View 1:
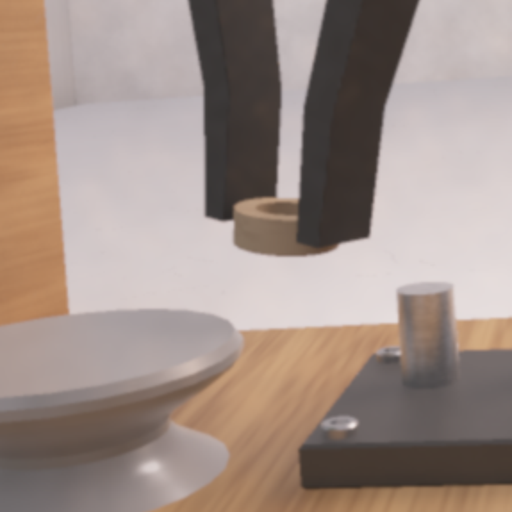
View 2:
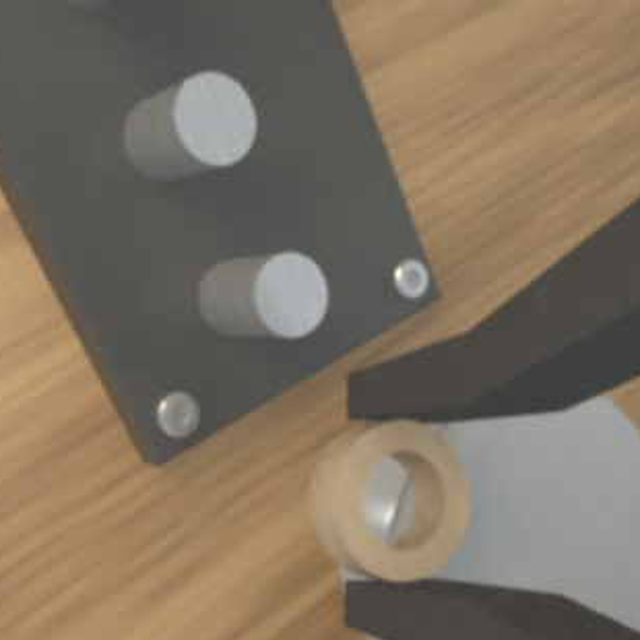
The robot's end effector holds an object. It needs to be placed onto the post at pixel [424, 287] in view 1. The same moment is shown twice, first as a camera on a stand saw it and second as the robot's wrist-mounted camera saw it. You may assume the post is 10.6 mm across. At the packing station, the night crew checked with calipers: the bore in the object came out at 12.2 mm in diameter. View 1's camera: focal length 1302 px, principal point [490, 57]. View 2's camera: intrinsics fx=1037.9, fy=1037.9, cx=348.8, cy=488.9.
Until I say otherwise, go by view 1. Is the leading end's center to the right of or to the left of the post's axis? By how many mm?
25 mm left
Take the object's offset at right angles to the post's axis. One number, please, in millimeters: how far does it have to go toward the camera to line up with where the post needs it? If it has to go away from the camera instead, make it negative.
+11 mm
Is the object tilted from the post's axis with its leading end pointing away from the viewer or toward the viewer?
Away
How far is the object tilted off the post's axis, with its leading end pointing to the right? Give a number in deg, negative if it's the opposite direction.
-7.1
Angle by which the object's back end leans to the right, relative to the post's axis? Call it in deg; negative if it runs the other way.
+7.1
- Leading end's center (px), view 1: [286, 244]
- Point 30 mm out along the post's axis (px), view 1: [413, 123]
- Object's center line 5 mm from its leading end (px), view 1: [287, 218]
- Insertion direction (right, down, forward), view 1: [0.07, 1.00, 0.04]
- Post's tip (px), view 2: [291, 295]
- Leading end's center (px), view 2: [375, 500]
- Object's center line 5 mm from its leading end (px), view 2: [396, 500]
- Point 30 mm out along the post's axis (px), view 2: [432, 287]
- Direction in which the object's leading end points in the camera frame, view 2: [-0.50, 0.00, 0.87]
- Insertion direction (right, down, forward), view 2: [-0.53, -0.13, 0.84]
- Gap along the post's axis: 8 mm
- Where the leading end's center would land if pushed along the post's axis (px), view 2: [342, 491]
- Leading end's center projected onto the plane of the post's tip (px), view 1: [289, 287]
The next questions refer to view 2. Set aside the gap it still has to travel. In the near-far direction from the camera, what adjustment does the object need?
Move it nearer the camera.
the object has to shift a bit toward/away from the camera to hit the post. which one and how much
toward, 11 mm
